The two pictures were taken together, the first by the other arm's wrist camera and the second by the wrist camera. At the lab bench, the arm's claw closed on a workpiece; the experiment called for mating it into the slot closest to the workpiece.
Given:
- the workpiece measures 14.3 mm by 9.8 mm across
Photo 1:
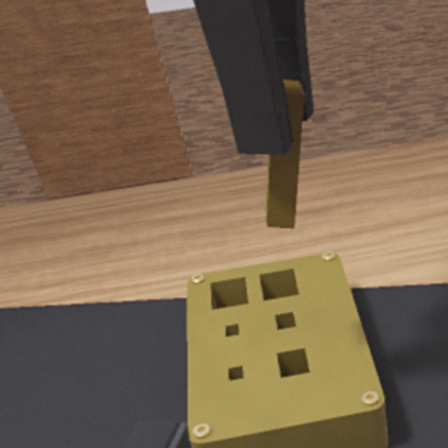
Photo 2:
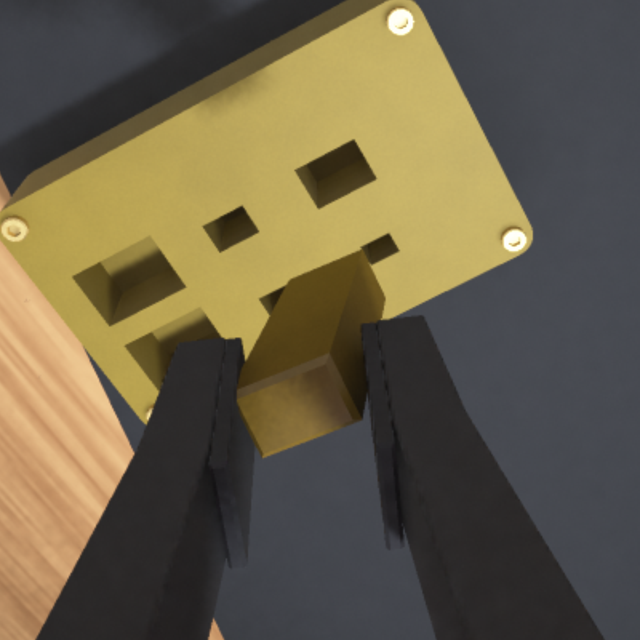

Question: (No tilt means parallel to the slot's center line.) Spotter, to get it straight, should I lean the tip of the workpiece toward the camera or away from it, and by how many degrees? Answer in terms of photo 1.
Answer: Away from the camera, 3.8°
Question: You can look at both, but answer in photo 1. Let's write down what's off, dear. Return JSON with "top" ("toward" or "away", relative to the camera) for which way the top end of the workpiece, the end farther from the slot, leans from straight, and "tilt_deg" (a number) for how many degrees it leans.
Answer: {"top": "away", "tilt_deg": 3.8}
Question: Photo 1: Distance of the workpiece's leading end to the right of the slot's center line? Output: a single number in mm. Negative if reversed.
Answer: 5.4
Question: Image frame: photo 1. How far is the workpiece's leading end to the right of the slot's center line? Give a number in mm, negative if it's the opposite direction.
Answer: 5.4
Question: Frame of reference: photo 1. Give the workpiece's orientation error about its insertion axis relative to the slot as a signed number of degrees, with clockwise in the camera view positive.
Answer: 2.9°
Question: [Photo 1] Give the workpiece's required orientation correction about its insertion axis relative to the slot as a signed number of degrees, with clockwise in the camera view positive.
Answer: -2.9°
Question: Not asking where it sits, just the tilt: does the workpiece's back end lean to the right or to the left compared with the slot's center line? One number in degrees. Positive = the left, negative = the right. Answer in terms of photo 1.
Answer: -13.1
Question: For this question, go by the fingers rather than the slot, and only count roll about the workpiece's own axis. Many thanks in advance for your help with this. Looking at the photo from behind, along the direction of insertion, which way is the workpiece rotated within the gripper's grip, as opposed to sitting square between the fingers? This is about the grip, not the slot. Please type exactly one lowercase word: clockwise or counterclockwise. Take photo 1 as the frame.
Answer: counterclockwise
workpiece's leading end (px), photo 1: (279, 220)
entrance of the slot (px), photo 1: (293, 362)
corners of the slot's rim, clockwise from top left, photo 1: (276, 353), (305, 347), (310, 372), (280, 378)
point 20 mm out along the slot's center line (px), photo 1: (285, 324)
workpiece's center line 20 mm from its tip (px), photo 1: (282, 164)
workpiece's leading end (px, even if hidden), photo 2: (338, 287)
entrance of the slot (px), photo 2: (336, 174)
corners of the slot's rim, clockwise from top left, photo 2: (294, 170), (354, 138), (377, 179), (318, 209)
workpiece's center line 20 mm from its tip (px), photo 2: (322, 331)
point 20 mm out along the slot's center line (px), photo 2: (339, 207)
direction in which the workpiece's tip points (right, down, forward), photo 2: [0.11, -0.20, 0.97]
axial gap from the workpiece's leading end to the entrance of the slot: 64.8 mm
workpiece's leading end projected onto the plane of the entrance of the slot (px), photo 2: (326, 156)
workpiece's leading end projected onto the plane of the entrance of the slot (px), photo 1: (305, 360)
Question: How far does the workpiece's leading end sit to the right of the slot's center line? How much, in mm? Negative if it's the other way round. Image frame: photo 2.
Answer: -1.9
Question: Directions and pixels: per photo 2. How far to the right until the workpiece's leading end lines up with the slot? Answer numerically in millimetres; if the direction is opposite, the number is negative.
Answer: 1.9
